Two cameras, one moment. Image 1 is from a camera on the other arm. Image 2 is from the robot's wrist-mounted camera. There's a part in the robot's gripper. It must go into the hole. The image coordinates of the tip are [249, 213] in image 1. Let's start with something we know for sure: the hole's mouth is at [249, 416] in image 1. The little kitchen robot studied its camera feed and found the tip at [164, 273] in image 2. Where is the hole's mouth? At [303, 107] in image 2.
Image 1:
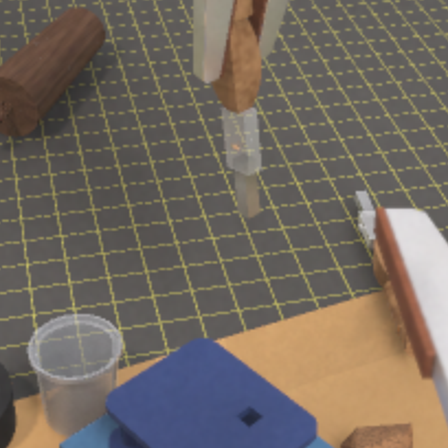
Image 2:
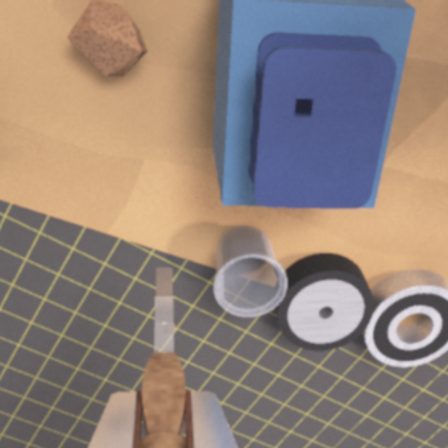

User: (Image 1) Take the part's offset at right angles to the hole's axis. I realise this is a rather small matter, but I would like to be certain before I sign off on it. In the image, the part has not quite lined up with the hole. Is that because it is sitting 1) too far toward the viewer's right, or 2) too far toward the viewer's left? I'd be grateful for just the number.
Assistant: 2
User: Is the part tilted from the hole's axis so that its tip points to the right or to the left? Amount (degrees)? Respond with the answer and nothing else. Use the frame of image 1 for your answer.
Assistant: 6° right
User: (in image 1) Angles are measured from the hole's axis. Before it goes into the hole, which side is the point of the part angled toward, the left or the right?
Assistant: It's angled toward the right.
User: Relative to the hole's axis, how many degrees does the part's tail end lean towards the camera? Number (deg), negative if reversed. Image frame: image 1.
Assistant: -7
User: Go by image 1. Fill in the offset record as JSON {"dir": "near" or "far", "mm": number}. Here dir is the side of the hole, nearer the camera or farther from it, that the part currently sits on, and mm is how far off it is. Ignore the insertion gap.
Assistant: {"dir": "far", "mm": 54.2}
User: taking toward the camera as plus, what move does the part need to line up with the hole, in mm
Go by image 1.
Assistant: +54.2 mm
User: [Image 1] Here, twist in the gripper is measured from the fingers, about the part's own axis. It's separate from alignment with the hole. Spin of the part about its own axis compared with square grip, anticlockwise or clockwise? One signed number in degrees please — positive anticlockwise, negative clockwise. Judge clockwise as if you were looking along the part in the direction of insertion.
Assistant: 0
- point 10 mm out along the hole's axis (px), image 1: [250, 387]
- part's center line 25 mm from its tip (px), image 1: [240, 130]
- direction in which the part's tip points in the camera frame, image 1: [0.08, 0.89, 0.45]
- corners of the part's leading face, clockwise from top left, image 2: [156, 267], [172, 267], [172, 279], [156, 279]
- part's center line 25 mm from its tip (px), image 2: [164, 339]
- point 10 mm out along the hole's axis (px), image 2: [310, 120]
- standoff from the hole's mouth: 20.2 mm
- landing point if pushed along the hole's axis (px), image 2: [164, 237]
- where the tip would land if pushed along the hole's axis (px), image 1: [247, 270]
